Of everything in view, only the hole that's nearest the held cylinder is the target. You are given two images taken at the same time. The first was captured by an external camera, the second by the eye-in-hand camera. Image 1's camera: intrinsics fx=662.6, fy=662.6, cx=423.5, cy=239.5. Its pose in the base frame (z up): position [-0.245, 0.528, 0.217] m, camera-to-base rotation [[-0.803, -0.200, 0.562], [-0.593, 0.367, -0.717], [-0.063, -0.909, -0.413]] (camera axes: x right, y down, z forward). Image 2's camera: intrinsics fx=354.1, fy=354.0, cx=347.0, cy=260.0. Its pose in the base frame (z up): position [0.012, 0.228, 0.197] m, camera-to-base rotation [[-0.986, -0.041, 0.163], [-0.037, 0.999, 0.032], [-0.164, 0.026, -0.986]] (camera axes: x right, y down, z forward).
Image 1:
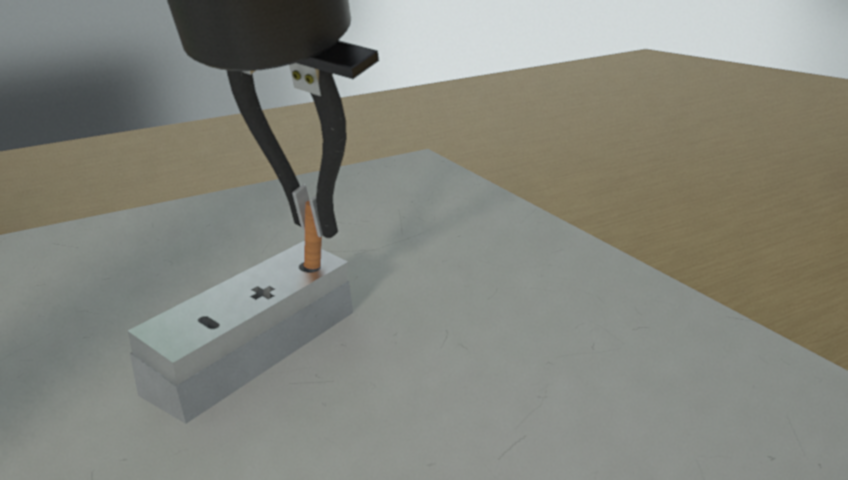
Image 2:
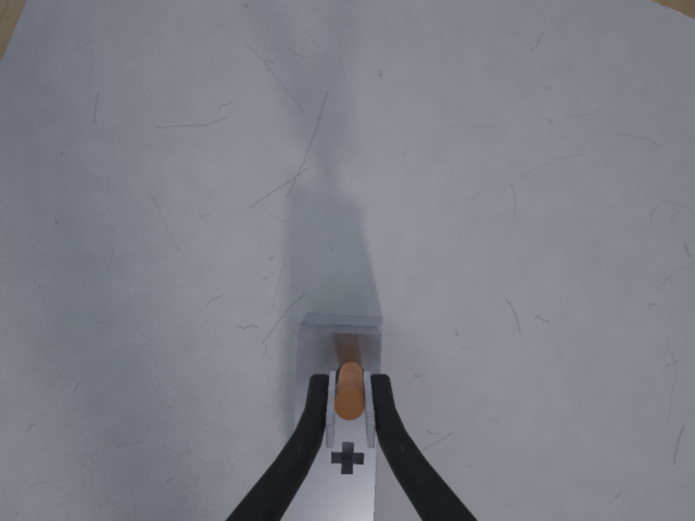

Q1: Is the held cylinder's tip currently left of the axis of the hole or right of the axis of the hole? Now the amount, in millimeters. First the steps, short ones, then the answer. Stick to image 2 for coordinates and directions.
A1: Tip at (351, 373), hole at (350, 377)
Gap along the axis ≈ 0.6 mm
Pushed straight in, it lands at (351, 372)
Its miss has a component of 0.7 px right
Scale that way ≈ 2.21 px/mm
Offset = 0.7 / 2.21 = 0.3 mm
=> 0.3 mm right
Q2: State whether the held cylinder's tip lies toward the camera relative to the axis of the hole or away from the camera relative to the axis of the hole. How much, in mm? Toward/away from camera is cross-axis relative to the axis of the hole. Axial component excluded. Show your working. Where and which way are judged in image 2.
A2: Image 2: tip at (351, 373), hole at (350, 377)
Image 1: tip at (312, 264), hole at (309, 266)
Let g be the gap along the axis, d the offset away from image 2's camera, and s the offset to the right in image 2
s ≈ 0.3 mm
In image 2 it looks -1.6 mm out along the axis: 0.34 g + 0.94 d = -1.6
In image 1 it looks 1.2 mm out along the axis: 0.84 g - 0.4 d - 0.36 s = 1.2
Solving: g = 0.6 mm, d = -1.9 mm
=> 1.9 mm toward
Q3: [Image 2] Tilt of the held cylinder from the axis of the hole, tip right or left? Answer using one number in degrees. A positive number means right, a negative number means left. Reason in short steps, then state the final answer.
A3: Tip at (351, 373)
30 mm back along its center line: (350, 394)
If it were straight, that would be at (352, 402)
The difference has a component of 1.9 px left
At about 2.74 px/mm, that's 1.9 / 2.74 = 0.7 mm
Its rear end leans asin(0.7 / 30) = 1° that way, so its tip points right
=> +1
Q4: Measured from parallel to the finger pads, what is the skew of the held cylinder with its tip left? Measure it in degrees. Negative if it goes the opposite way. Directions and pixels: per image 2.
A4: -1
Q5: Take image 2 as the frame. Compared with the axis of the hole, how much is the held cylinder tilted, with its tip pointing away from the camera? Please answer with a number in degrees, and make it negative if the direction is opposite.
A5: +5
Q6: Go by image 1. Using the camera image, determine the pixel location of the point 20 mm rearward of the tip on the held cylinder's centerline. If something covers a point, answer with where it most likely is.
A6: (313, 235)
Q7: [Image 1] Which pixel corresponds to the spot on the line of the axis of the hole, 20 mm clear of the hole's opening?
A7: (309, 238)
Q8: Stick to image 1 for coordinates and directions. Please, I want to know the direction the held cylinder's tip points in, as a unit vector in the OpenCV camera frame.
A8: [-0.10, 0.90, 0.42]
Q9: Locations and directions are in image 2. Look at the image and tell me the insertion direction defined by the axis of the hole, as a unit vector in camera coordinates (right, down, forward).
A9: [0.00, -0.03, 1.00]
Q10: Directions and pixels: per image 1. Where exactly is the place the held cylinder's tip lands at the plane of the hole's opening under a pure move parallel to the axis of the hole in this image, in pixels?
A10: (312, 265)
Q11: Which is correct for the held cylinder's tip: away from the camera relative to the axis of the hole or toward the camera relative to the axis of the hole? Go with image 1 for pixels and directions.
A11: away
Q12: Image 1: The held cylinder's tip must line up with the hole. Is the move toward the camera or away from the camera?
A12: toward
